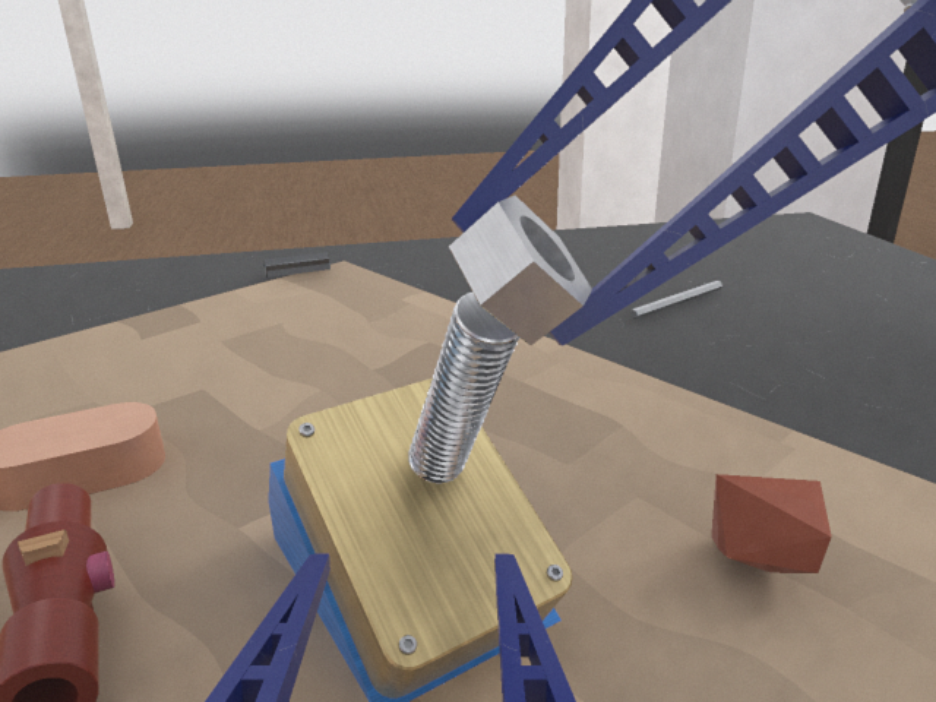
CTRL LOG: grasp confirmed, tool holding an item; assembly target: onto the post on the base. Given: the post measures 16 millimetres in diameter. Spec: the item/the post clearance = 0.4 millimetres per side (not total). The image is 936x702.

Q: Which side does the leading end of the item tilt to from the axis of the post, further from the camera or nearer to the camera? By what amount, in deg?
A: 20.2 degrees nearer
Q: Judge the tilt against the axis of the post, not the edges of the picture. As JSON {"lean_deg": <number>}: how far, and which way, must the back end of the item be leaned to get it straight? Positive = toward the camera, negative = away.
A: {"lean_deg": 20.2}
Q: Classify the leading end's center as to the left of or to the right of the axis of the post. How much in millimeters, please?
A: 0.2 mm left
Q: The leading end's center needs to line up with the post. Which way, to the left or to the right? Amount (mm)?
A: 0.2 mm right
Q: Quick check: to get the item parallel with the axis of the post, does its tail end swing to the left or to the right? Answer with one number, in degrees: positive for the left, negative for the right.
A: +28.5
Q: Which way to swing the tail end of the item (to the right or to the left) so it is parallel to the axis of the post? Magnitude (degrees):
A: 28.5 degrees left
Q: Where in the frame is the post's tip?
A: [489, 315]
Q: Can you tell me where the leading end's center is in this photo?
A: [498, 289]
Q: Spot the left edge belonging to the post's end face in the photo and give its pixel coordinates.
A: [458, 303]
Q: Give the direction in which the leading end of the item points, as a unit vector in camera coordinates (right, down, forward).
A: [-0.72, 0.57, 0.40]
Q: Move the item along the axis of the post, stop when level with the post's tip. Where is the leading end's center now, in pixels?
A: [488, 315]
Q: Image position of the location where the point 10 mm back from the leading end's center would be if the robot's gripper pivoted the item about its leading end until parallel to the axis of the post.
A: [511, 253]
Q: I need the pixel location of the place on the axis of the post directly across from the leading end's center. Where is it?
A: [499, 289]
